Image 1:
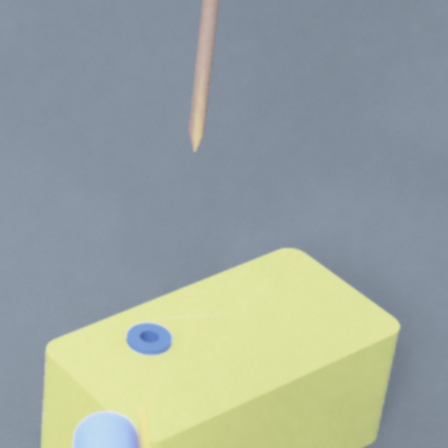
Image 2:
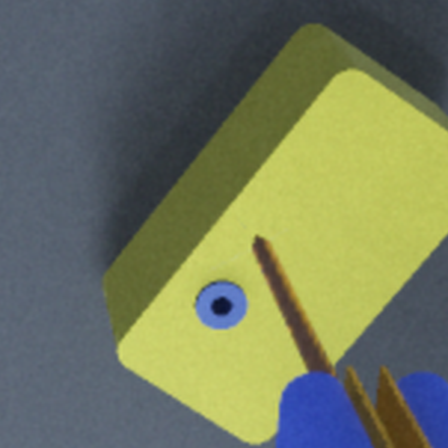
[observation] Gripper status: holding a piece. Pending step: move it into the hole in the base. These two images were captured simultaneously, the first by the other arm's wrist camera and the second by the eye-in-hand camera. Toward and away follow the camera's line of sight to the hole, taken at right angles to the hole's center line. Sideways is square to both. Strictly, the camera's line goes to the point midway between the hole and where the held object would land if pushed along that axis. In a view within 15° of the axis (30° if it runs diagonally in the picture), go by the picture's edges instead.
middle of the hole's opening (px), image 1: (149, 336)
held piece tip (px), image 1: (194, 151)
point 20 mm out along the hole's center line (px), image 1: (158, 249)
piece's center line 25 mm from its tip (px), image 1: (207, 33)
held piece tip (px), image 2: (256, 236)
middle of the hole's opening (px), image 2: (221, 306)
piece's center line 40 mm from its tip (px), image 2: (317, 363)
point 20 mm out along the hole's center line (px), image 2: (243, 362)
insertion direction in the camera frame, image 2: [0.00, -0.35, 0.94]
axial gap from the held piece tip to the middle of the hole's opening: 26.9 mm
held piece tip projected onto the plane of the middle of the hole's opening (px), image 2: (225, 171)
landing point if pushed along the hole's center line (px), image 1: (181, 266)
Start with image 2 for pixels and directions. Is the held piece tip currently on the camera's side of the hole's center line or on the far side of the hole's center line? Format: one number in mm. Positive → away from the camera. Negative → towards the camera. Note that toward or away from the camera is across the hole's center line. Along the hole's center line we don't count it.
-22.5
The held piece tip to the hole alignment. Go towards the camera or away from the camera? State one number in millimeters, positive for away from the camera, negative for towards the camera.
22.5
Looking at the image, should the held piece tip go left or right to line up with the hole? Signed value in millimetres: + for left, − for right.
9.2
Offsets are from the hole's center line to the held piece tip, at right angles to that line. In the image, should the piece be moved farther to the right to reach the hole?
No
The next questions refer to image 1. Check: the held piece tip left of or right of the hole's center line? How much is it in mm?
right, 4.8 mm
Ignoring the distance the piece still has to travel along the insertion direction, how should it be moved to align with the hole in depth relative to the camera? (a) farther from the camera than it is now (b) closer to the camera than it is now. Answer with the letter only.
b
